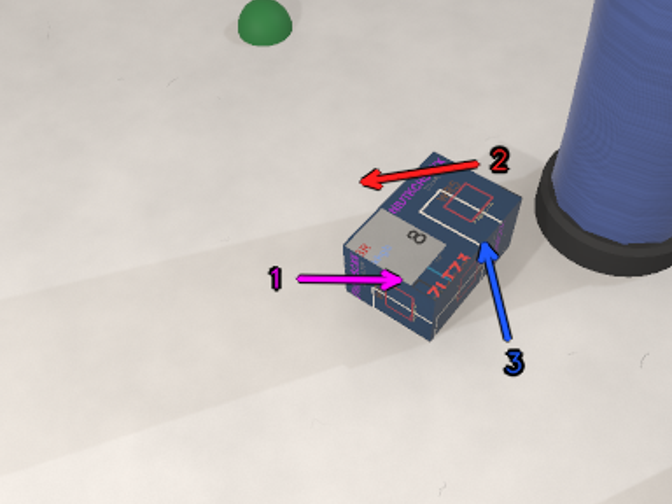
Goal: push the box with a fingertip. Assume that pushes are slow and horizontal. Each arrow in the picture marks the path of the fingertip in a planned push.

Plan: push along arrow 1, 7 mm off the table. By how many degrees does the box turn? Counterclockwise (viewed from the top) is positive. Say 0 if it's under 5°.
29
